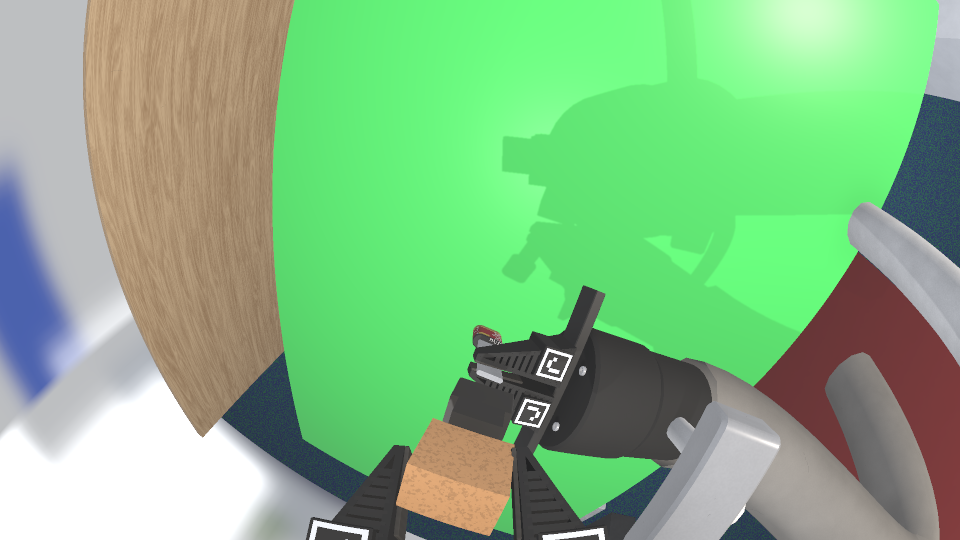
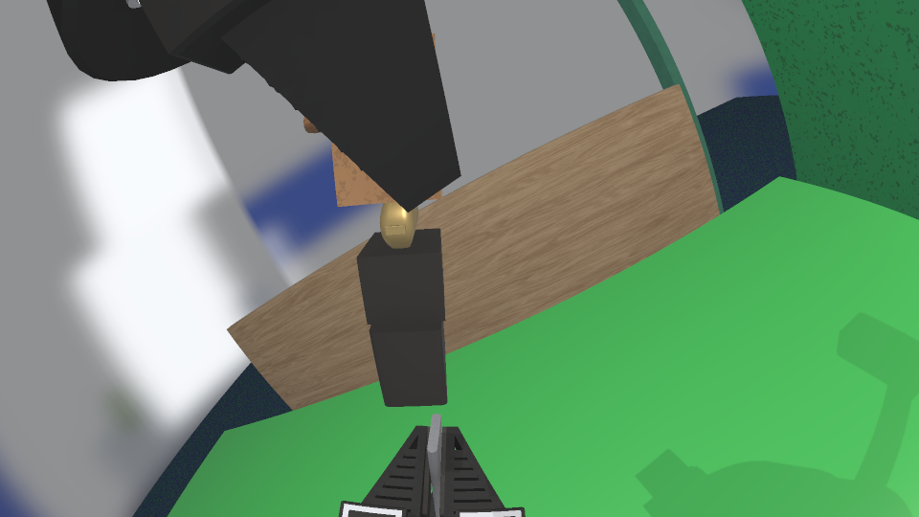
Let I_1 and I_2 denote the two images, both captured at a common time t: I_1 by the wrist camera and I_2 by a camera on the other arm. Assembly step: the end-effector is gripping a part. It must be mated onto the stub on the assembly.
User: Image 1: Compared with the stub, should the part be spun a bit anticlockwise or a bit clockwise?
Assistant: clockwise
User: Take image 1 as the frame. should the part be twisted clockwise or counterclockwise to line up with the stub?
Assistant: clockwise
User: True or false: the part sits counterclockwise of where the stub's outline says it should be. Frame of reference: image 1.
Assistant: True.
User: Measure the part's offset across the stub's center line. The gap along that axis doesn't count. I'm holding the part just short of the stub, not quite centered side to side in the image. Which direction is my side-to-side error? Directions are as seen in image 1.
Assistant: Leftward.
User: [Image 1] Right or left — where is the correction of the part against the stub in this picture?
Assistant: Right
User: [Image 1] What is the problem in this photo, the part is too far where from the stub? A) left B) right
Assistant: A
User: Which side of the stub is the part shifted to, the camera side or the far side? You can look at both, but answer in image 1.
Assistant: The far side, 1.9 mm.
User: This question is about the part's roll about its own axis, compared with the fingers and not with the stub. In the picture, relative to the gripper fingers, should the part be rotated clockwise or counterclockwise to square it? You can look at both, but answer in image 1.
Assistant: It should be rotated counterclockwise.
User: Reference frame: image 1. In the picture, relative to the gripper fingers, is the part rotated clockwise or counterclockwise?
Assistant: It's rotated clockwise.
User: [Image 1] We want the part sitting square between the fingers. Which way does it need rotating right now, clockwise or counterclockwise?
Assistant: It needs rotating counterclockwise, by 18°.
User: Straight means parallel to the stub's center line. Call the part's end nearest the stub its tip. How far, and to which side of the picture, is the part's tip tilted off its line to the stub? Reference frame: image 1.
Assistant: 7° to the right
